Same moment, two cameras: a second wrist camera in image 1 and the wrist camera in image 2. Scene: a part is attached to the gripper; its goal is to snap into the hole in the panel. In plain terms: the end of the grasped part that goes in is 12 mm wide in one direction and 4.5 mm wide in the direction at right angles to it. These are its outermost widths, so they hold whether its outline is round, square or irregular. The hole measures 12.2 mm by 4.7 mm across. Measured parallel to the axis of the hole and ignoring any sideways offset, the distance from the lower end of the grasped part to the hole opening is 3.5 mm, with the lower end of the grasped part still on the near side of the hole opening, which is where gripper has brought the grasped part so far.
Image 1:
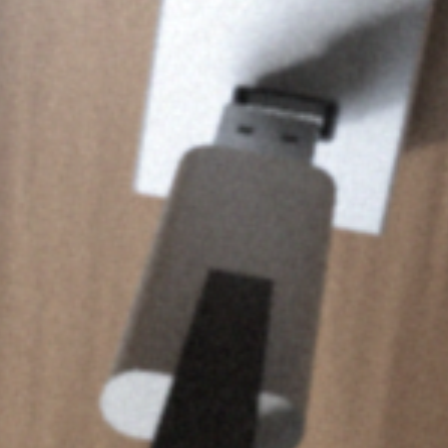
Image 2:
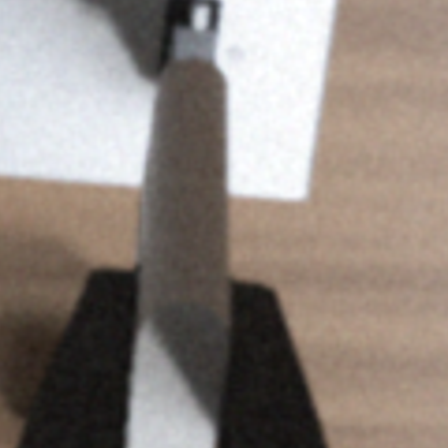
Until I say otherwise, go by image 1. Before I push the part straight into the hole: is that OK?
Not yet. Move the part 1.4 mm to the right. Then slide it straight in.
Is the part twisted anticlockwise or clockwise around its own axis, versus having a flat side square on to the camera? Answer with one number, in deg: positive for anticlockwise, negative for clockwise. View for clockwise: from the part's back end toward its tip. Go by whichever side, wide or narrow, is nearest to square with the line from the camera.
+1.1
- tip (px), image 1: (269, 126)
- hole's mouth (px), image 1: (283, 113)
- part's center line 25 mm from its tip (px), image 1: (242, 243)
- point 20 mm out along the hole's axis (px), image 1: (264, 203)
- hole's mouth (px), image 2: (188, 50)
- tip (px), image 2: (187, 78)
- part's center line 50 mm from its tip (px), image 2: (174, 384)
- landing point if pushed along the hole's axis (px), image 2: (187, 62)
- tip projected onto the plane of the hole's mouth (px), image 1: (272, 112)
